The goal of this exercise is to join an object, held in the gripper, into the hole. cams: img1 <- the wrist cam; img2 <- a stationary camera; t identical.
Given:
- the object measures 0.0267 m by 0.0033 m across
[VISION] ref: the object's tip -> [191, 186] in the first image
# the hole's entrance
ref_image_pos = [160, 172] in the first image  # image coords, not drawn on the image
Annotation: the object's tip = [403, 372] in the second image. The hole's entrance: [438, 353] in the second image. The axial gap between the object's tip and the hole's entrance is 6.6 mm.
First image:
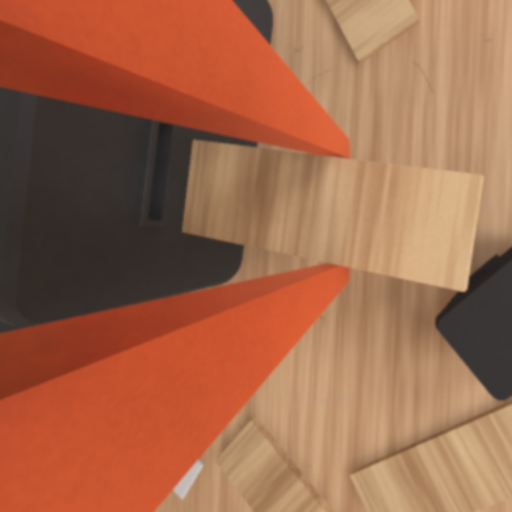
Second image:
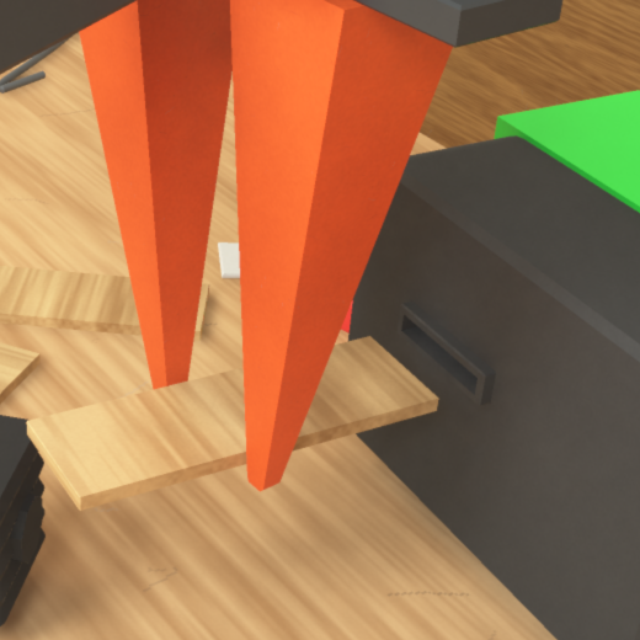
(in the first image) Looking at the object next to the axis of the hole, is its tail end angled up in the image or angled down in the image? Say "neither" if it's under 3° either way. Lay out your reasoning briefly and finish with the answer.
Leading end at [191, 186]
50 mm back along its center line: [345, 211]
If it were straight, that would be at [346, 212]
The difference has a component of 0.8 px up in the image
At about 3.93 px/mm, that's 0.8 / 3.93 = 0.2 mm
Its tail end leans asin(0.2 / 50) = 0° that way
So: neither
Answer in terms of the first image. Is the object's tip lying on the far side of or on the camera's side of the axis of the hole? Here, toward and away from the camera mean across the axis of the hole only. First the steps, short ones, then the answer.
The first image: leading end at [191, 186], hole at [160, 172]
The second image: leading end at [403, 372], hole at [438, 353]
Let g be the gap along the axis, d the offset away from the first image's camera, and s the offset downward in the first image
s ≈ 2.5 mm
In the first image it looks 8.1 mm out along the axis: 0.66 g + 0.75 d - 0.01 s = 8.1
In the second image it looks 2.0 mm across the axis (down is positive): 0.73 d - 0.68 s = 2.0
Solving: g = 6.6 mm, d = 5.1 mm
So: far side
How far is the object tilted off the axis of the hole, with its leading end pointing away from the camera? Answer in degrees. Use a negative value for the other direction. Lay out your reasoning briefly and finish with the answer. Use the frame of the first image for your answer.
If it were straight, the object would be seen about 45° from end-on
It's seen about 44° from end-on
Its tail end leans 45 - 44 = 1° towards the camera, so its leading end points away from the camera
So: 1
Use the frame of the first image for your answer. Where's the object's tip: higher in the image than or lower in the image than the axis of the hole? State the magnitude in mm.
2.5 mm lower
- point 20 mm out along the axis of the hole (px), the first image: [217, 181]
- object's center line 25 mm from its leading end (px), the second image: [306, 397]
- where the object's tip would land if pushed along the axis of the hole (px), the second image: [427, 365]
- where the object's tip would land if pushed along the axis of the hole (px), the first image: [174, 183]
